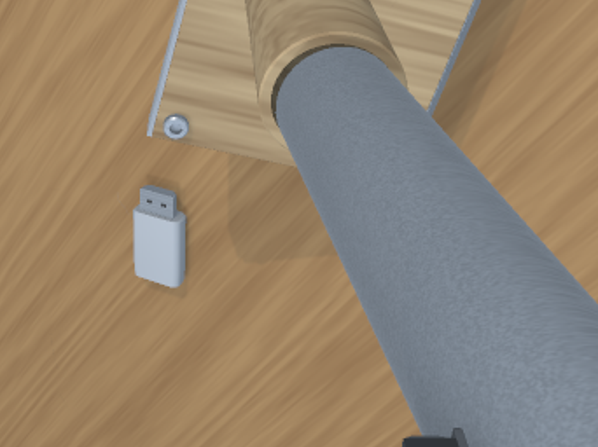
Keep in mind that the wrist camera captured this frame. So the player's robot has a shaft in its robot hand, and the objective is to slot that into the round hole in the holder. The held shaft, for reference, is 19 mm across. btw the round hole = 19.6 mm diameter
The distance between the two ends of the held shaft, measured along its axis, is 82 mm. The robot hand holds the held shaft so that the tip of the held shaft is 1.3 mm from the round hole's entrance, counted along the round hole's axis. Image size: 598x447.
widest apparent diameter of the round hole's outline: 126 px
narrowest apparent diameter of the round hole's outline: 107 px
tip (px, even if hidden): (333, 99)
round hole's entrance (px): (333, 100)
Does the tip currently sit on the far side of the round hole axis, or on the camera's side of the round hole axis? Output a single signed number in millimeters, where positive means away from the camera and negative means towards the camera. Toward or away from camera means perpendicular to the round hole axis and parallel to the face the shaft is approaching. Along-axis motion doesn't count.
-0.9
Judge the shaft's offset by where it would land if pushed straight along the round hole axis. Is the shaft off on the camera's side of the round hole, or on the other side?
the camera's side
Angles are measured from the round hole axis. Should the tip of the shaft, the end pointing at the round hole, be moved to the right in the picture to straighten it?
Yes
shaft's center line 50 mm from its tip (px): (473, 313)
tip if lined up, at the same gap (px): (334, 104)
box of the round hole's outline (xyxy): [271, 44, 396, 152]
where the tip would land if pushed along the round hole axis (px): (332, 95)
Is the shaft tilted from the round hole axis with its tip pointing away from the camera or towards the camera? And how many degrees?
away, 3 deg
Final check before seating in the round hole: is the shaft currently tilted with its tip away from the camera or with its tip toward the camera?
It is tilted with its tip 3° away from the camera.
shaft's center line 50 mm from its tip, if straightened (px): (409, 354)
